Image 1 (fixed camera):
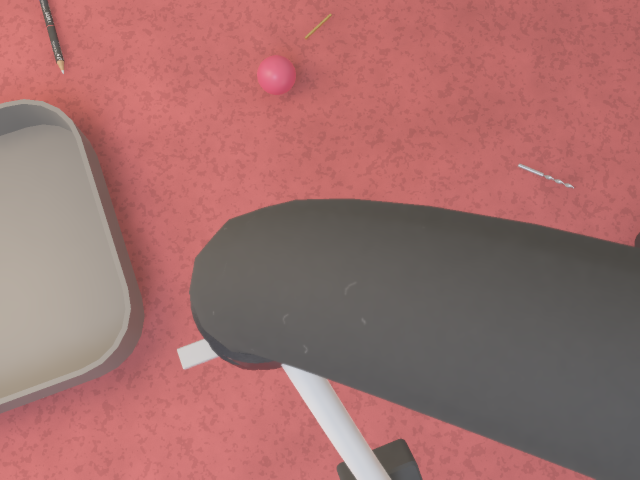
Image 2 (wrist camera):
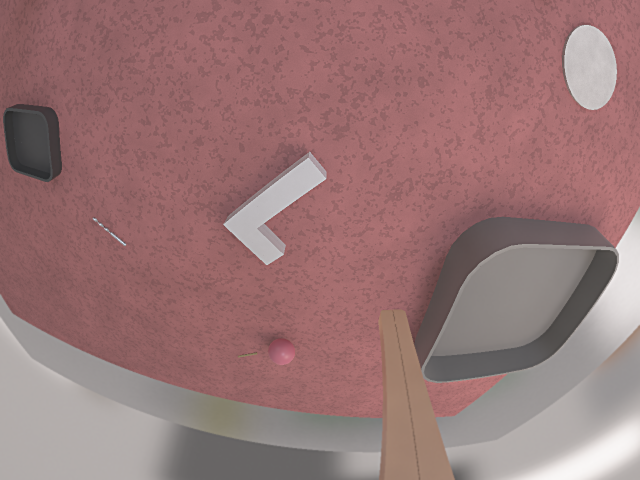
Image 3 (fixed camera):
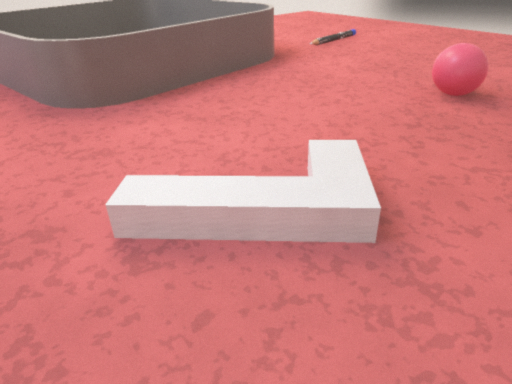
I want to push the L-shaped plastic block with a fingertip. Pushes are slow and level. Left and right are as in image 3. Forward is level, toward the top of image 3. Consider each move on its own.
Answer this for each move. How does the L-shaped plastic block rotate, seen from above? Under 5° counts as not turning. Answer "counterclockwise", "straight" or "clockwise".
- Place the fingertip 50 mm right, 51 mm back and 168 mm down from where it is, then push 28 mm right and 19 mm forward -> clockwise
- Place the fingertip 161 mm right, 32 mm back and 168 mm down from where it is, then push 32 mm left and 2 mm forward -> straight
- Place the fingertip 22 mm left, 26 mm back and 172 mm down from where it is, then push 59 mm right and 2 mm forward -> straight
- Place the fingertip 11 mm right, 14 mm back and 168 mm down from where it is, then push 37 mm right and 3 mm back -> straight
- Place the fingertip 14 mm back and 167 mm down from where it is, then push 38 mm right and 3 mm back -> straight
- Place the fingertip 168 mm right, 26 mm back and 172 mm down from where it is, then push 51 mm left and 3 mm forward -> straight
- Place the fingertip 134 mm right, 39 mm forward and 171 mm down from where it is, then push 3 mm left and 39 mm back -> clockwise
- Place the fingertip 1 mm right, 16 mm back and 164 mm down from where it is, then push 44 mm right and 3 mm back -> straight
